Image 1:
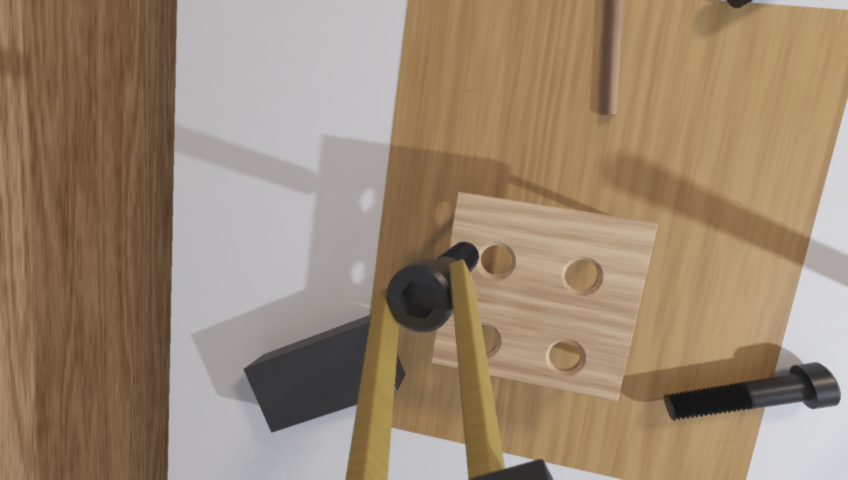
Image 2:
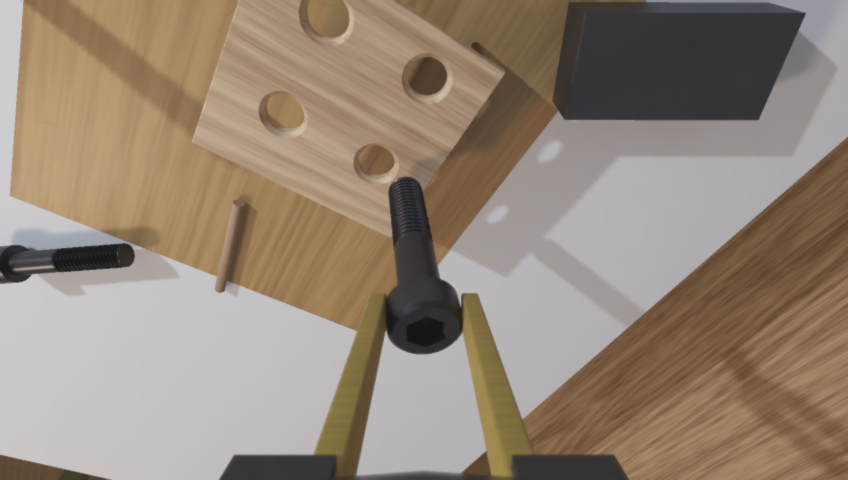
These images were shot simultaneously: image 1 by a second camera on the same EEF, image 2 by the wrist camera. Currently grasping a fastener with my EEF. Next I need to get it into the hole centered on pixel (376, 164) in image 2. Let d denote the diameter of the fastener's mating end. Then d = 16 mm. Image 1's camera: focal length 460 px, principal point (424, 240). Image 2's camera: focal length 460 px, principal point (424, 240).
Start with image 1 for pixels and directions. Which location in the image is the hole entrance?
(496, 261)
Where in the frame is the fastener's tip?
(465, 255)
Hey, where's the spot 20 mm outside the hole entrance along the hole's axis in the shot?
(495, 268)
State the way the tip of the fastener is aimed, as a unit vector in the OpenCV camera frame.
[0.27, -0.15, 0.95]
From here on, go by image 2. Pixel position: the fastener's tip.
(405, 190)
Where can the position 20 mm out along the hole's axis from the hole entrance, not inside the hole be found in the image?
(372, 185)
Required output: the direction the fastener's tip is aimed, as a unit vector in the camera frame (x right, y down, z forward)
[-0.11, -0.60, 0.79]
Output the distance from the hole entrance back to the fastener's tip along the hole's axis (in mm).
7.3
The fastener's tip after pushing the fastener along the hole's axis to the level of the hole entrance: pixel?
(405, 183)
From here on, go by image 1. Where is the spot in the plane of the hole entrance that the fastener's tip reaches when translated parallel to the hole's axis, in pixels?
(466, 253)
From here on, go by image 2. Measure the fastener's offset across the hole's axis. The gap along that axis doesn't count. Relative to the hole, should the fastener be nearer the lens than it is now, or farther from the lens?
Nearer
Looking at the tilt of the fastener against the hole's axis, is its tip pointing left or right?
left
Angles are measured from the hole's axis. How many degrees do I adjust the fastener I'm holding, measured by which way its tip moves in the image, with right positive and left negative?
6°
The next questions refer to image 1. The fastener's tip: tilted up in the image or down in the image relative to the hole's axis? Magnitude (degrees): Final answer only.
1 deg up
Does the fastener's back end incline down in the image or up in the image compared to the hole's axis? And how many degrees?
1 deg down
